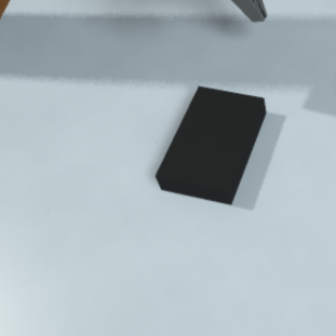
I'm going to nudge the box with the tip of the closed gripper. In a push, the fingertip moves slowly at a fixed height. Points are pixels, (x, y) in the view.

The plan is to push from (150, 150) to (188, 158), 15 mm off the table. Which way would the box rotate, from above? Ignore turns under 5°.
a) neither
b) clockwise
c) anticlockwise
c
